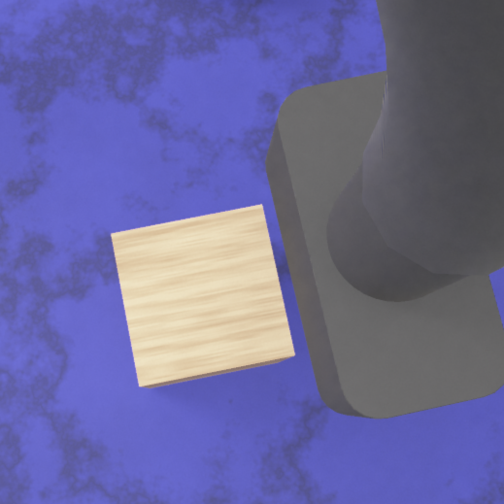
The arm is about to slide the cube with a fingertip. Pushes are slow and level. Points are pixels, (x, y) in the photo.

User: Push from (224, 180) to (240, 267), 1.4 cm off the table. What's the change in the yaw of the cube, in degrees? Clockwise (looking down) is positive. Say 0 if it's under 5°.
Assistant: 18
